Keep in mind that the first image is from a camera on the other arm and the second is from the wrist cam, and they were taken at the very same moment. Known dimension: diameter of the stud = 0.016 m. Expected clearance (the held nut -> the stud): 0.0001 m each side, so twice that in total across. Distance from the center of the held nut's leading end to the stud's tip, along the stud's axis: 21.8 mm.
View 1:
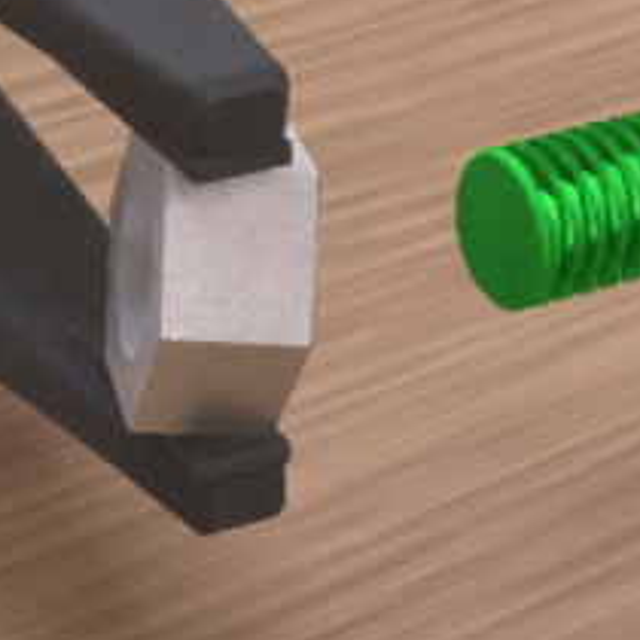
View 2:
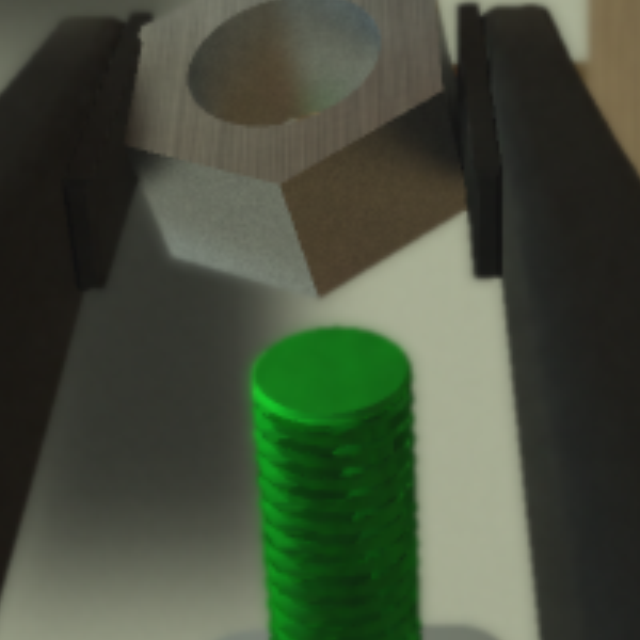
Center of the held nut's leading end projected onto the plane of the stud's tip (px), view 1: [482, 224]
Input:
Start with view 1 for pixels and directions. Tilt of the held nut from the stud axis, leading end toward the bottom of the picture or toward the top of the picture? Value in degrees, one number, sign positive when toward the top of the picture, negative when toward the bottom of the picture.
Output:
-17
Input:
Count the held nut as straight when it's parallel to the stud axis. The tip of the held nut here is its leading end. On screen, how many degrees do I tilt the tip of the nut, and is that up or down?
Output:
17°, up
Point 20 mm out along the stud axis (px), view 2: [321, 179]
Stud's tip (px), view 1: [496, 232]
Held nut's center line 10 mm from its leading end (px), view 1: [173, 269]
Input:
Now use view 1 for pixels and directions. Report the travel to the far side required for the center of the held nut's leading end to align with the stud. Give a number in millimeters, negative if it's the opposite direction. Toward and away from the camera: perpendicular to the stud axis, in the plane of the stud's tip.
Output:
-2.1
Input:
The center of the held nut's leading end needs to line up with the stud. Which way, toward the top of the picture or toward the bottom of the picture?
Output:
Down
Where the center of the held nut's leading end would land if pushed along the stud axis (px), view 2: [332, 381]
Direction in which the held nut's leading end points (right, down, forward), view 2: [0.18, 0.75, 0.64]
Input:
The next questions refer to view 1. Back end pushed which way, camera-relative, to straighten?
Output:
Toward the camera.
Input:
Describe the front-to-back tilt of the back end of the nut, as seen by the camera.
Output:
Leaning away from the camera
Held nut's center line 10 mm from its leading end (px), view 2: [293, 89]
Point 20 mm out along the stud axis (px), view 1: [309, 279]
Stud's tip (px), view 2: [331, 367]
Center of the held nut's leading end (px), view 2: [320, 173]
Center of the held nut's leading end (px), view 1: [280, 275]
